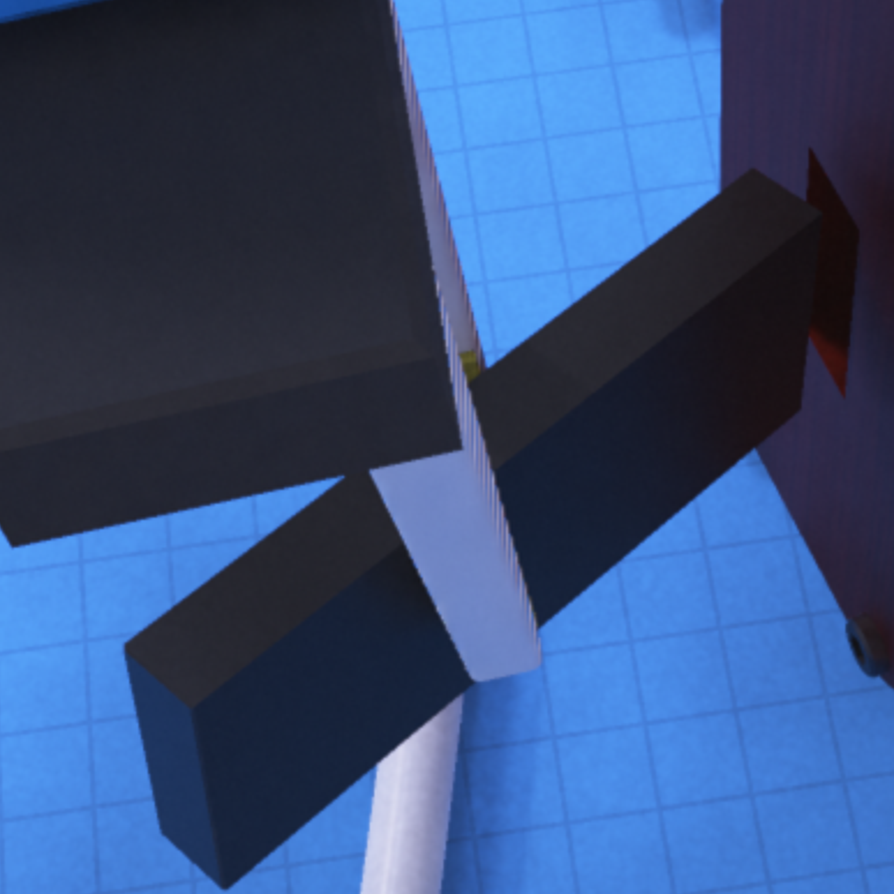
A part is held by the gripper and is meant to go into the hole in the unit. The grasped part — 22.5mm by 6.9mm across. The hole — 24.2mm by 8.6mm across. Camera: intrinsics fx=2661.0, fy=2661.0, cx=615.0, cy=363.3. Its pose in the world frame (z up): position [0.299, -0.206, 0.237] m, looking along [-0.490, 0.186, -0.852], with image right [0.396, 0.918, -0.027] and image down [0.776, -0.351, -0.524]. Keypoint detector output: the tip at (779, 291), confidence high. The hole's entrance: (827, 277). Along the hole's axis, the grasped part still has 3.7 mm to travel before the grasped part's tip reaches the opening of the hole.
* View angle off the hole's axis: 74 degrees

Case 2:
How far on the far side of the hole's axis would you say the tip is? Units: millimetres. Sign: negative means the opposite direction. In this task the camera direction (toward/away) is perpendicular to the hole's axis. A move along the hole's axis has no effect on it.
1.5

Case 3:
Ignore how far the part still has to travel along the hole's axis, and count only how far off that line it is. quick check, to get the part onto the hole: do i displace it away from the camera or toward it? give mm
toward the camera, 1.5 mm

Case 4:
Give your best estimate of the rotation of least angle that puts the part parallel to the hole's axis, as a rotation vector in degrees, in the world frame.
[9, 0, -23]

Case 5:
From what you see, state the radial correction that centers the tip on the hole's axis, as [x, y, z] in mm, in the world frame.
[1.0, 0.0, 1.1]

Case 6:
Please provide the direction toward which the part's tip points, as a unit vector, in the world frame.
[-0.39, 0.91, -0.16]

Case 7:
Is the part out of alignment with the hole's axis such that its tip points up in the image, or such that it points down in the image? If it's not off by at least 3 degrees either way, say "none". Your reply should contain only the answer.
Up

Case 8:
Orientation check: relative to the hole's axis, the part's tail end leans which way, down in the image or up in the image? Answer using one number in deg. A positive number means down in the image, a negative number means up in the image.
15

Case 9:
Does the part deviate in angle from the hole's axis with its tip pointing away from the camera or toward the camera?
Away

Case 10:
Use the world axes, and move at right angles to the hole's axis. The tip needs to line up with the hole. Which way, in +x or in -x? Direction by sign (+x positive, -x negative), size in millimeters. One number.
1.0
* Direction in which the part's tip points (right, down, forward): [0.69, -0.54, 0.49]
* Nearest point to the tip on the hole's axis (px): (785, 293)

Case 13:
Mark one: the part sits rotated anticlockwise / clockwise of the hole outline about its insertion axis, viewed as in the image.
anticlockwise
